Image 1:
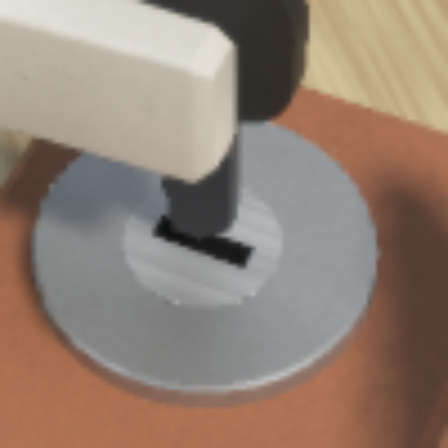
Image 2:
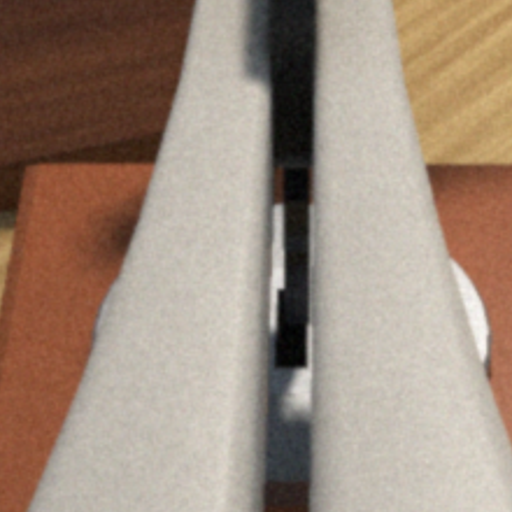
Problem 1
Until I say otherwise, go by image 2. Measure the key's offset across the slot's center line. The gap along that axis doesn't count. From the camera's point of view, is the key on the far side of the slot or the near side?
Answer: The near side
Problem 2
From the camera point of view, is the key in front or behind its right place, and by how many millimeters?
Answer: In front, 1.0 mm
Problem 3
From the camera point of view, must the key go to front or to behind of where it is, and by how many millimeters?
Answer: To behind, 1.0 mm
